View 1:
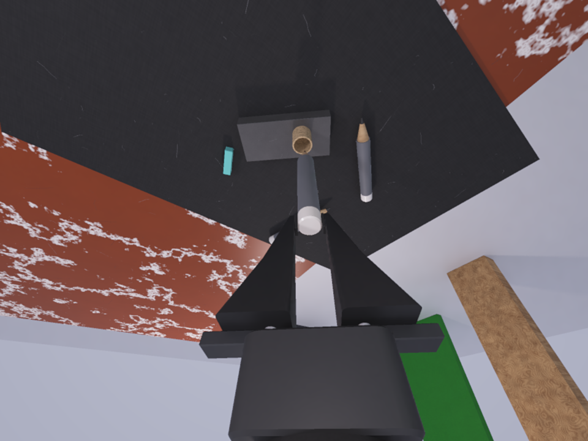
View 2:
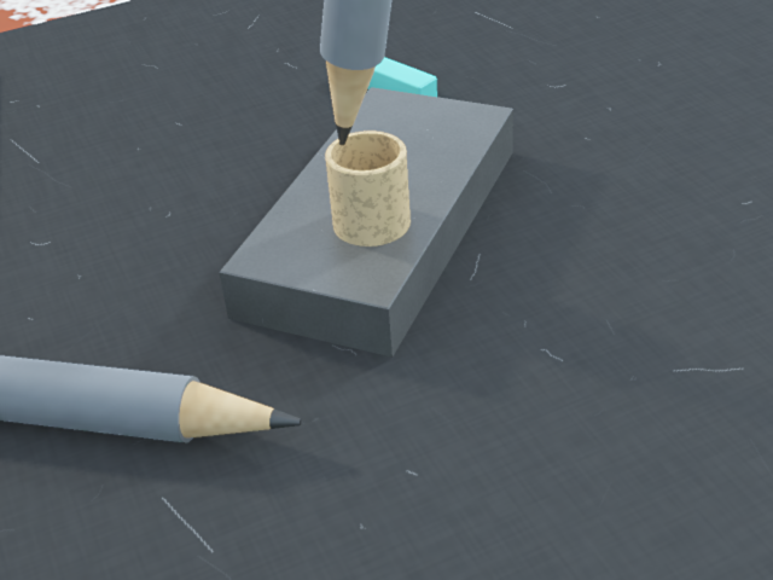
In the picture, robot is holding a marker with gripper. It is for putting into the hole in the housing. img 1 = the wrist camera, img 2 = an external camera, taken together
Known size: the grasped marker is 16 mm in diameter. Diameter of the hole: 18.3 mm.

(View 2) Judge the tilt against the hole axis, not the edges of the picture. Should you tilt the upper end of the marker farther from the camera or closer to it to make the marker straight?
farther
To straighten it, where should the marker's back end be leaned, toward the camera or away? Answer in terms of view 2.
It should be leaned away from the camera.
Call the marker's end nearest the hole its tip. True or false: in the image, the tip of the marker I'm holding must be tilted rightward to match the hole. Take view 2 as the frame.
True
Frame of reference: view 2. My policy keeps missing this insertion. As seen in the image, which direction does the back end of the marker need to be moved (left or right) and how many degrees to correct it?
Left, 10 degrees
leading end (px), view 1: [304, 151]
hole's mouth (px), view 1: [302, 145]
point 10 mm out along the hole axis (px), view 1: [302, 150]
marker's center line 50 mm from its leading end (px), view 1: [306, 172]
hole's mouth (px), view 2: [365, 151]
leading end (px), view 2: [342, 143]
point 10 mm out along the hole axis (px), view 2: [362, 118]
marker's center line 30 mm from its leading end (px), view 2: [353, 43]
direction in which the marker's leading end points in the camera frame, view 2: [-0.11, 0.73, 0.67]
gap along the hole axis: 2.6 mm
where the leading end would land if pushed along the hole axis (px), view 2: [343, 152]
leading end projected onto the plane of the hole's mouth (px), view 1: [304, 150]
